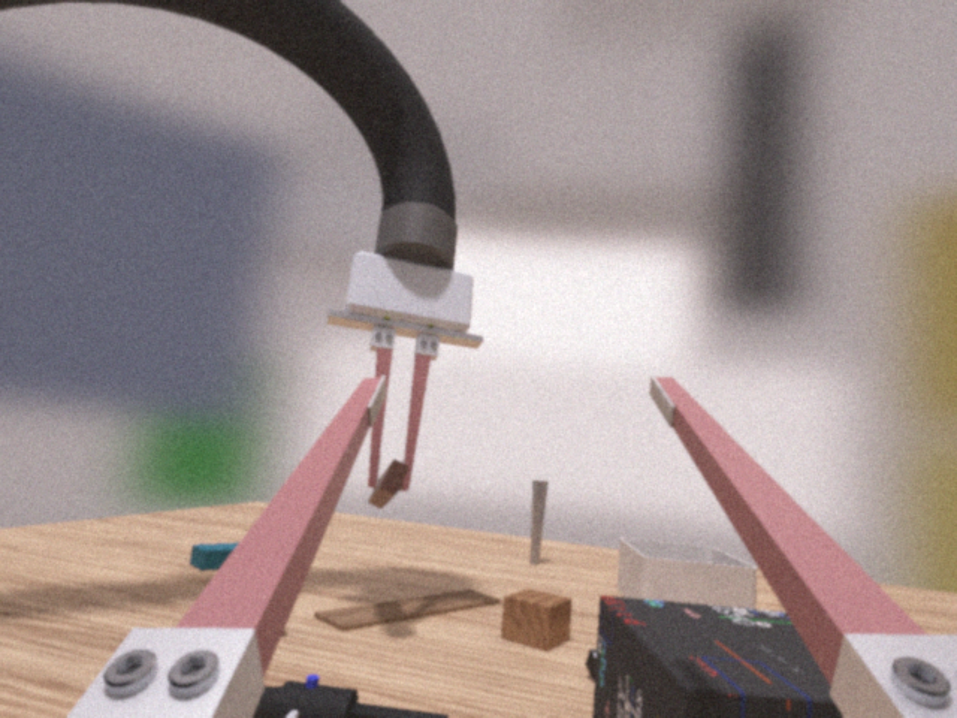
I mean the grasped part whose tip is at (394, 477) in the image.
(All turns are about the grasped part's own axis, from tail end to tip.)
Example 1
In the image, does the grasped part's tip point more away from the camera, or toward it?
toward
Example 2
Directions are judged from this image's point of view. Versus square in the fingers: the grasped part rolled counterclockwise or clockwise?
clockwise
